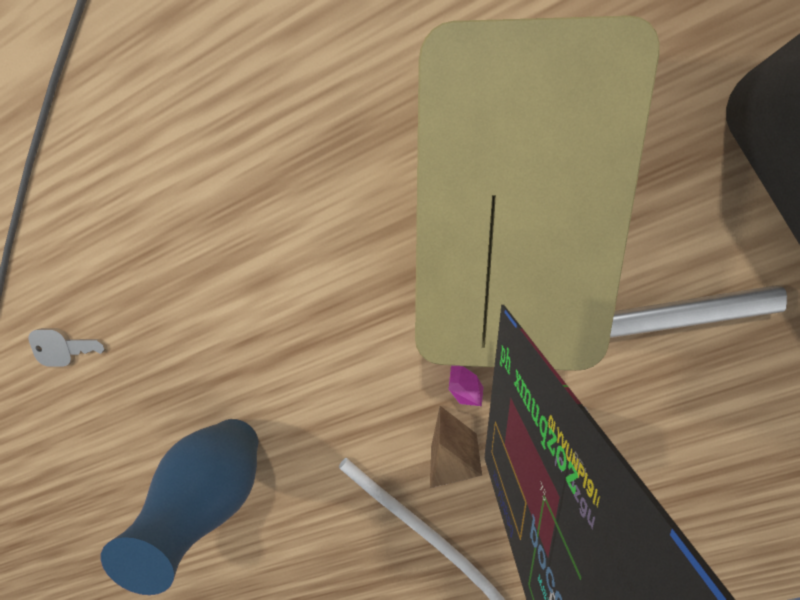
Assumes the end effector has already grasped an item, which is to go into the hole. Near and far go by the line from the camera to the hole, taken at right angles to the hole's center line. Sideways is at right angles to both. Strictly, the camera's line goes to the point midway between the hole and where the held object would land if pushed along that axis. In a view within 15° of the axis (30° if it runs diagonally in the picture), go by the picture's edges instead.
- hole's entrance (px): (488, 276)
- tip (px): (493, 386)
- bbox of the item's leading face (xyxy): [484, 308, 503, 454]
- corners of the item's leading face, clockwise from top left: (500, 308), (503, 308), (487, 454), (484, 454)
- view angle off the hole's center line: 16°
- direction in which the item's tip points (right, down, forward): [-0.01, -0.31, 0.95]
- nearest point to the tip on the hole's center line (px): (497, 296)
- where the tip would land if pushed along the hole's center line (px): (485, 353)

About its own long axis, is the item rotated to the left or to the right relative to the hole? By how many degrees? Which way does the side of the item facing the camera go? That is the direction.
right, 1°

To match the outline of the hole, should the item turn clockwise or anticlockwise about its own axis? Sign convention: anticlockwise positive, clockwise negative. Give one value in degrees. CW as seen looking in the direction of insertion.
1

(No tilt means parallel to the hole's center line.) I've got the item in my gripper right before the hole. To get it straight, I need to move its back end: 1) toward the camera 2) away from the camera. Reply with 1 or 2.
1

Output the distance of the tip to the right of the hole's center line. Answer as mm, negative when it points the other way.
-9.4

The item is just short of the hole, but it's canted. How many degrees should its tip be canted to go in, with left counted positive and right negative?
-5°

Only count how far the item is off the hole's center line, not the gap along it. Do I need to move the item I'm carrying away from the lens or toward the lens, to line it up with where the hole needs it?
I need to move it toward the lens.
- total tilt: 6°
